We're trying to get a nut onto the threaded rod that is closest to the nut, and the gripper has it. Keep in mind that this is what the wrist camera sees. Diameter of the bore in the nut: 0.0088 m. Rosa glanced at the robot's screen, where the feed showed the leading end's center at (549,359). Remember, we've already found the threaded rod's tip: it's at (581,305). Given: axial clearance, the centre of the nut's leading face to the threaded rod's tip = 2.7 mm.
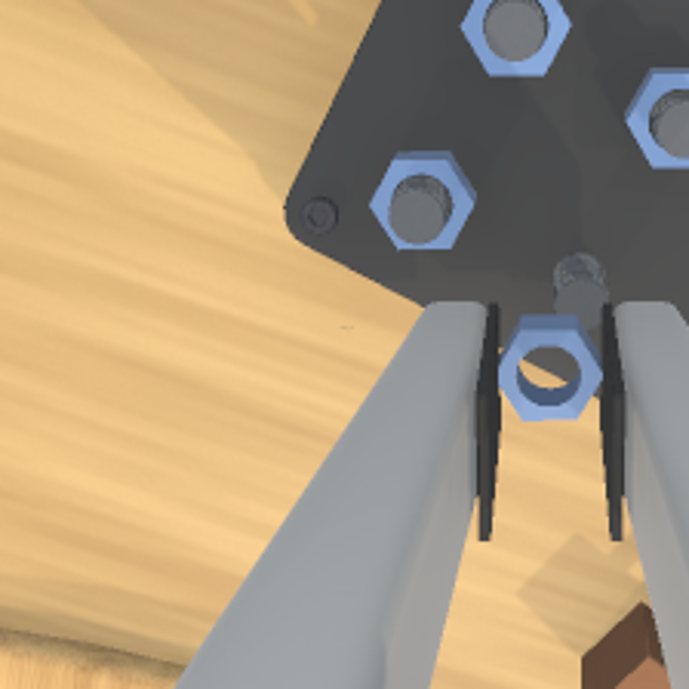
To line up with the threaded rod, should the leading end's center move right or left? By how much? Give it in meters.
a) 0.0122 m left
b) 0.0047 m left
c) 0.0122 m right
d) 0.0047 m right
d
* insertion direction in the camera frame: [0.00, -0.36, 0.93]
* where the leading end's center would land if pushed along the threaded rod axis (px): (549,352)

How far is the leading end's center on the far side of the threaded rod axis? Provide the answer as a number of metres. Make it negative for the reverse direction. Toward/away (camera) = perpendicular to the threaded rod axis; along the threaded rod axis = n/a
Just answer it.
0.0067
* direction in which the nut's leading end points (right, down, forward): [0.02, -0.36, 0.93]

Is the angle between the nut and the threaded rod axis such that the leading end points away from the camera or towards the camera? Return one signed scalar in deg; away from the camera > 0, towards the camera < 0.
0.0
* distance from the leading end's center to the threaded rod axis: 0.0082 m
